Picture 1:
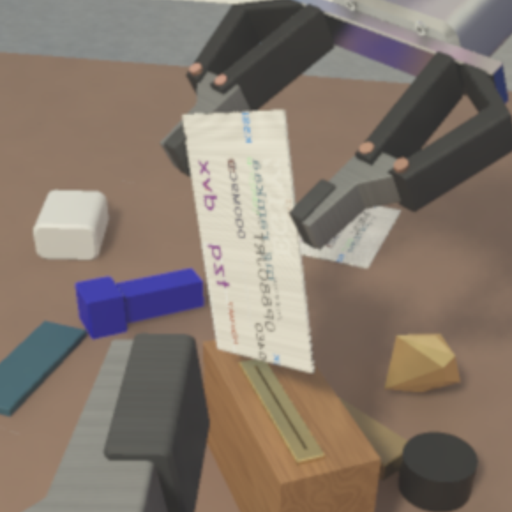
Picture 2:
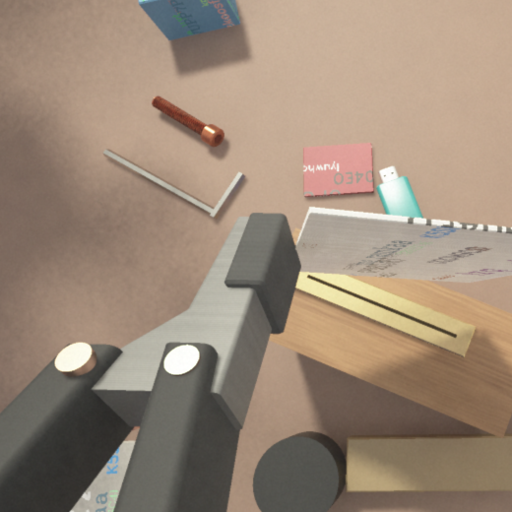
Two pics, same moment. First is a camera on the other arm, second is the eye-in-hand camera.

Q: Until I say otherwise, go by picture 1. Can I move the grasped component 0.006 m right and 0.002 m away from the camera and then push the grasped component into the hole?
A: No. Swing the grasped component's rear end 8° right and 17° toward the camera, pivoting on its tip. Turn it 21° clockwise, as seen from its rear end. Then make that move, and push it straight in.
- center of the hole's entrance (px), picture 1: (279, 405)
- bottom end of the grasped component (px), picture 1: (263, 360)
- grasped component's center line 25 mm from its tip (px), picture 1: (254, 293)
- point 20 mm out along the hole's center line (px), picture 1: (281, 362)
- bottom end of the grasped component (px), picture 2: (382, 275)
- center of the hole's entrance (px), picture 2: (381, 305)
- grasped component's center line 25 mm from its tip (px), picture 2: (402, 268)
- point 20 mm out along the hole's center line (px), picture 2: (372, 297)
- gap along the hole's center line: 0.022 m
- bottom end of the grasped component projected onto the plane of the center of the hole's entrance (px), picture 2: (389, 287)
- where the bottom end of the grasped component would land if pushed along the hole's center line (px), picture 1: (262, 408)
